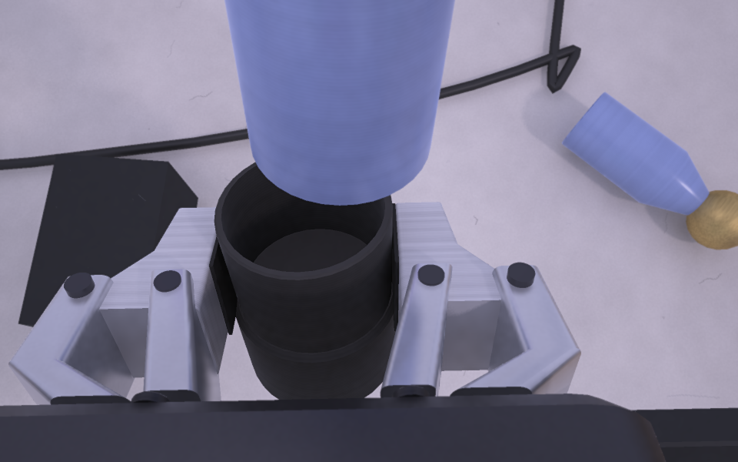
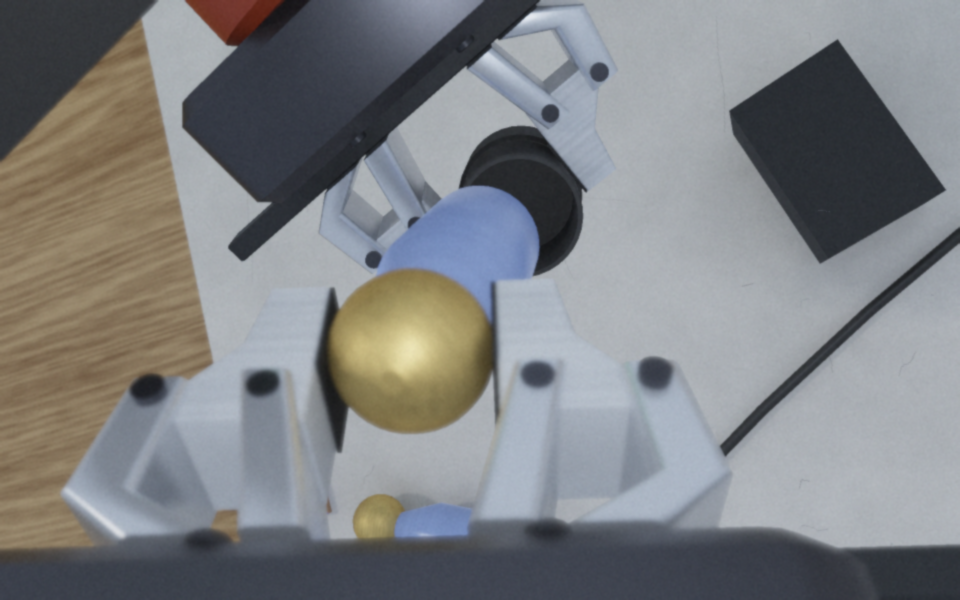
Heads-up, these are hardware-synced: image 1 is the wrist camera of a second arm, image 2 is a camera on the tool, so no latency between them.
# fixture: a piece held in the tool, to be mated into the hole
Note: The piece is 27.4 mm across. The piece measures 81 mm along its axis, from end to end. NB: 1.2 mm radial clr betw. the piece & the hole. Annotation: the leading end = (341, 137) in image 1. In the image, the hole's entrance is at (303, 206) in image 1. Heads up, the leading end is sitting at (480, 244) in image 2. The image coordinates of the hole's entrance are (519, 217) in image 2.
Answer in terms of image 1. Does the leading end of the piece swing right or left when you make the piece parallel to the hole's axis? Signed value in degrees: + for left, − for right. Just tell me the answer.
-2.6
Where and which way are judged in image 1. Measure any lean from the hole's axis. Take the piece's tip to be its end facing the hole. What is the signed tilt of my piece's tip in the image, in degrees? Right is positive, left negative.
-2.6°
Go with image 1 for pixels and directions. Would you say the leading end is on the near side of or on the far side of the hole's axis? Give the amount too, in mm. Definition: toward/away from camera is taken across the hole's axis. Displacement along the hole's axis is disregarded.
5.1 mm to the near side
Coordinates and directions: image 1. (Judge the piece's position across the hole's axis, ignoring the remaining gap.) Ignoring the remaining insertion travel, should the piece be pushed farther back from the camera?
Yes.
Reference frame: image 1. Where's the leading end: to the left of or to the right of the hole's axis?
Right
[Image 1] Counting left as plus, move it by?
7.5 mm
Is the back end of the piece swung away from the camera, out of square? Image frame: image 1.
No
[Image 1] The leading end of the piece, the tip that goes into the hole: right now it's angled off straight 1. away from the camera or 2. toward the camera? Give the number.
1
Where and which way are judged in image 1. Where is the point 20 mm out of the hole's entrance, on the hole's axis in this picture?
(290, 119)
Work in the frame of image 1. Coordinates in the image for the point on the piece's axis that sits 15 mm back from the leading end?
(340, 55)
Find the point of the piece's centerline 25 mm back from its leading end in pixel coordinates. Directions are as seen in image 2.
(462, 272)
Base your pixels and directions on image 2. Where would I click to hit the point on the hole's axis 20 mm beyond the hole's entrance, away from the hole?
(518, 237)
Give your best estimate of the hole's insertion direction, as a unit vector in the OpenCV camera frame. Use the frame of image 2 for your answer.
[0.05, -0.32, 0.95]
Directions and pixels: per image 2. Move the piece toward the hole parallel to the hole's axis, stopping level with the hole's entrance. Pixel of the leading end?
(484, 224)
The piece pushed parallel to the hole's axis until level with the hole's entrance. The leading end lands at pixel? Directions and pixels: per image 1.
(347, 222)
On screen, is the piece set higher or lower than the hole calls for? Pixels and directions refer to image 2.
lower
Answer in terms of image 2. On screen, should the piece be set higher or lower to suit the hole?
higher
